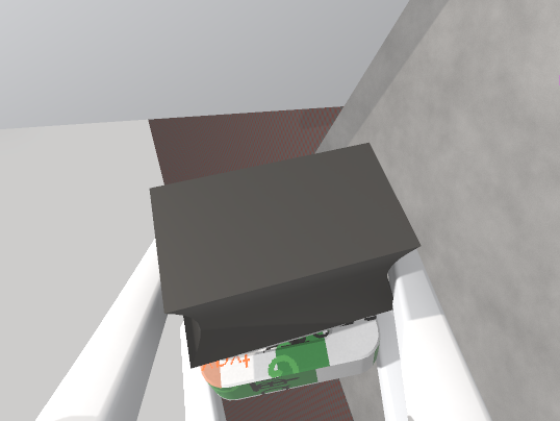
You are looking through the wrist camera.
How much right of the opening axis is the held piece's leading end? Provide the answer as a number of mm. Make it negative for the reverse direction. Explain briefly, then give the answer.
Leading end at (286, 312), opening at (271, 317)
Gap along the axis ≈ 8.8 mm
Pushed straight in, it lands at (289, 322)
Its miss has a component of 15.6 px right
Scale that way ≈ 3.24 px/mm
Offset = 15.6 / 3.24 = 4.8 mm
Final answer: 4.8

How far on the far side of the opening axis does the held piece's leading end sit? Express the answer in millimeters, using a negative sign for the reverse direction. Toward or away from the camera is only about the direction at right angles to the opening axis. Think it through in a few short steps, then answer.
Leading end at (286, 312), opening at (271, 317)
Gap along the axis ≈ 8.8 mm
Pushed straight in, it lands at (289, 322)
Its miss has a component of 11.0 px closer to the camera
Scale that way ≈ 3.06 px/mm
Offset = 11.0 / 3.06 = 3.6 mm
Final answer: -3.6

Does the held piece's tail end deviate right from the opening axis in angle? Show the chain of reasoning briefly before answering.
Leading end at (286, 312)
30 mm back along its center line: (283, 261)
If it were straight, that would be at (274, 268)
The difference has a component of 10.5 px right
At about 4.0 px/mm, that's 10.5 / 4.0 = 2.6 mm
Its tail end leans asin(2.6 / 30) = 5° that way, so its leading end points left
Final answer: yes

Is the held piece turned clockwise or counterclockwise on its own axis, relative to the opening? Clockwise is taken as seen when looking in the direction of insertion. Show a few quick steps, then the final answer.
Across its leading end, its midline runs from (233, 327) to (336, 298)
Matched to the opening, that would run from (232, 321) to (338, 303)
So it's rolled about 7° counterclockwise
Final answer: counterclockwise

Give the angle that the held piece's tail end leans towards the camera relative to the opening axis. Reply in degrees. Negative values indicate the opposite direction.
-2

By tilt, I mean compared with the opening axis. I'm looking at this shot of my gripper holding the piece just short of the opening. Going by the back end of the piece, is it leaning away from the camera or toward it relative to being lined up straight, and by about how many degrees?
Away from the camera, 2°
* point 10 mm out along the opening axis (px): (267, 305)
